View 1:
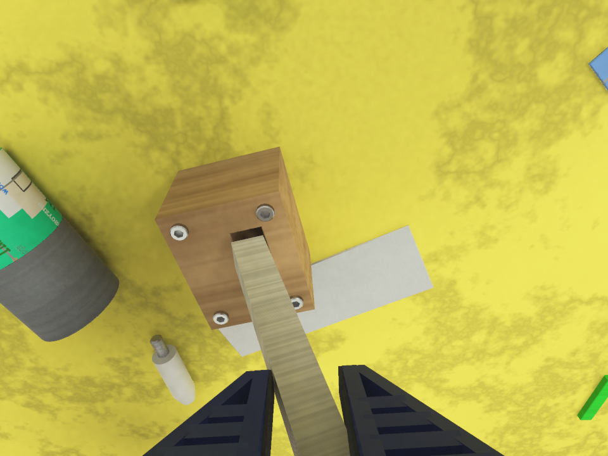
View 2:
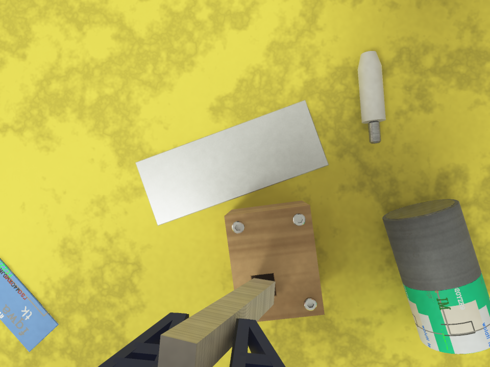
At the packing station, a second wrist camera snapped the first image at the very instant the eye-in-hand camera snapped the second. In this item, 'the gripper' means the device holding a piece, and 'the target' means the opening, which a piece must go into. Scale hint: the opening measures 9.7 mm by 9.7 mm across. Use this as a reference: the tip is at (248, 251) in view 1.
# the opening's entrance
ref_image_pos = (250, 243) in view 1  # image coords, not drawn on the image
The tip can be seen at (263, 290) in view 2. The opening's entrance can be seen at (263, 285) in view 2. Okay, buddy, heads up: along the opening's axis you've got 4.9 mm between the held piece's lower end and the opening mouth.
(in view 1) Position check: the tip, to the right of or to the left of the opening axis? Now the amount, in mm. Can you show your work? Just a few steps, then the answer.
Tip at (248, 251), opening at (250, 243)
Gap along the axis ≈ 4.9 mm
Pushed straight in, it lands at (249, 241)
Its miss has a component of 0.6 px to the left
Scale that way ≈ 3.31 px/mm
Offset = 0.6 / 3.31 = 0.2 mm
Final answer: left, 0.2 mm
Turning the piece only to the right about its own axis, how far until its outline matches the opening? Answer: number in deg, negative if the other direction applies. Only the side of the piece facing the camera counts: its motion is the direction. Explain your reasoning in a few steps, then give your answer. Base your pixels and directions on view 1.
Across its tip, its midline runs from (233, 254) to (264, 247)
Matched to the opening, that would run from (233, 257) to (263, 245)
So it's rolled about 11° to the right
Final answer: -11
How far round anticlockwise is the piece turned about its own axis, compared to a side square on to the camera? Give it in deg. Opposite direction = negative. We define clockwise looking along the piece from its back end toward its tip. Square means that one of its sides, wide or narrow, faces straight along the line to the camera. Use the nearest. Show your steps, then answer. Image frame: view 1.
Across its tip, its midline runs from (233, 254) to (264, 247)
Square to the camera, that would run from (233, 256) to (263, 245)
So it's rolled about 10° clockwise
Final answer: -10
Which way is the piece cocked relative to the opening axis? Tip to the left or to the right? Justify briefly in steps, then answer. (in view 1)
Tip at (248, 251)
50 mm back along its center line: (303, 399)
If it were straight, that would be at (230, 403)
The difference has a component of 72.6 px to the right
At about 5.0 px/mm, that's 72.6 / 5.0 = 14.5 mm
Its back end leans asin(14.5 / 50) = 17° that way, so its tip points to the left
Final answer: left
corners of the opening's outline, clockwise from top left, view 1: (229, 234), (261, 227), (270, 252), (240, 259)
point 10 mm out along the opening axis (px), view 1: (247, 263)
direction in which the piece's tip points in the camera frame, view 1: [-0.32, -0.56, 0.76]
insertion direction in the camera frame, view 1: [-0.04, -0.55, 0.84]
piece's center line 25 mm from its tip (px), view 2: (243, 307)
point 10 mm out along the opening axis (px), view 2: (263, 293)
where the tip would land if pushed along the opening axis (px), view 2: (263, 287)
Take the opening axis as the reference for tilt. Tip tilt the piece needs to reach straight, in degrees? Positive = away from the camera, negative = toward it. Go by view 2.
-5°
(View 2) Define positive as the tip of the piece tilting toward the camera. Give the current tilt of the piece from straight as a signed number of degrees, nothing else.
-5
